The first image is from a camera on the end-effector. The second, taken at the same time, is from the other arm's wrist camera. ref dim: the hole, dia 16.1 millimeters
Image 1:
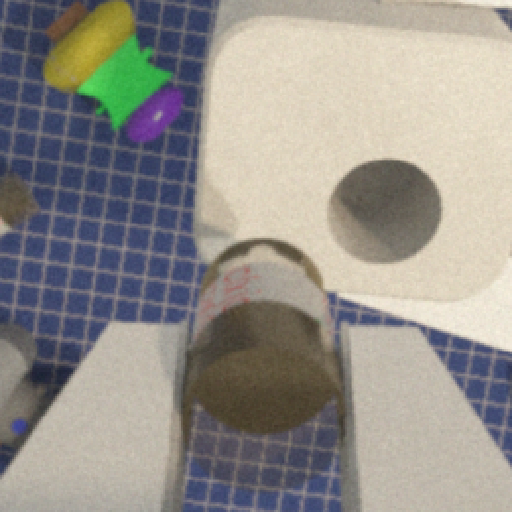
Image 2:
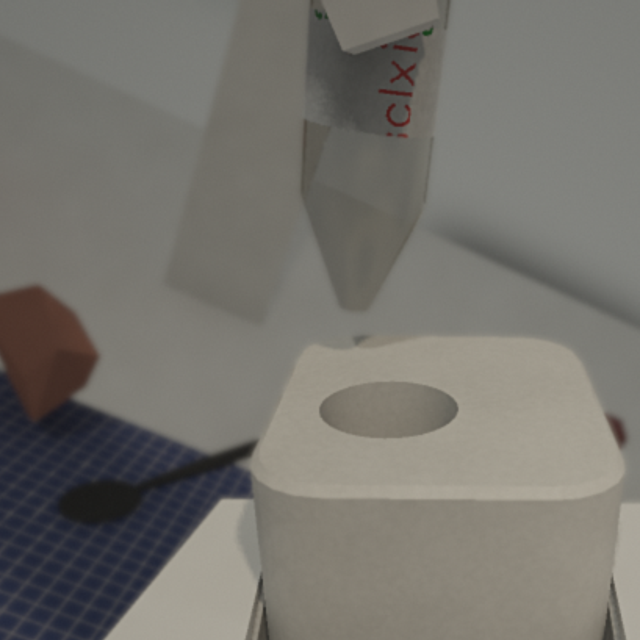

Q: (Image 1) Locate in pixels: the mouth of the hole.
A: (384, 213)
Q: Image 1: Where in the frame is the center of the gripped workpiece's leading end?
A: (262, 258)
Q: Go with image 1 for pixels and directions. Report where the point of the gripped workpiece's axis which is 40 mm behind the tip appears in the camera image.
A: (263, 399)
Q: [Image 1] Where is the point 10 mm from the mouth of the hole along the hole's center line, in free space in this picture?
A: (392, 244)
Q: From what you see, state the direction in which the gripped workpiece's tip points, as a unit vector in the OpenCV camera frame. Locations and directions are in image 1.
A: [-0.02, -0.36, 0.93]
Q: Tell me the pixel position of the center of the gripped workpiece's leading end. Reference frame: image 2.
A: (354, 307)
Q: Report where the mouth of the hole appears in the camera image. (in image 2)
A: (389, 407)
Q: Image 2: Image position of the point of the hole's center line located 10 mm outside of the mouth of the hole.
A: (387, 325)
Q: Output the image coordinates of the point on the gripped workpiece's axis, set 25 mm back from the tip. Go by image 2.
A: (372, 100)
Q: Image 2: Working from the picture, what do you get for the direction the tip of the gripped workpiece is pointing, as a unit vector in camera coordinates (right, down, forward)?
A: [-0.14, 0.88, 0.45]
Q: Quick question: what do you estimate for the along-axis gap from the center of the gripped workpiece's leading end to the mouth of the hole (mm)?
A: 6.8 mm
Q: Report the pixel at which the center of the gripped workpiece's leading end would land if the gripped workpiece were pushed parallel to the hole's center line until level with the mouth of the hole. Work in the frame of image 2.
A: (356, 356)
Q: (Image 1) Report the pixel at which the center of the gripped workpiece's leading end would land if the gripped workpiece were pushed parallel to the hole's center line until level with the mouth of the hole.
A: (262, 236)
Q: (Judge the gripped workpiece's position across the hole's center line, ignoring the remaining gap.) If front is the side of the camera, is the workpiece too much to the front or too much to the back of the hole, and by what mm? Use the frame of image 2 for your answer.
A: Too much to the back, 16.9 mm.
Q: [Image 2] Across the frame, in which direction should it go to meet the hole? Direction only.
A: right
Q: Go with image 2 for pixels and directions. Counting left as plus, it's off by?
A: 3.9 mm
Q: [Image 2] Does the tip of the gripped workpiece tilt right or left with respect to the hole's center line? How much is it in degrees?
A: Left, 7 degrees
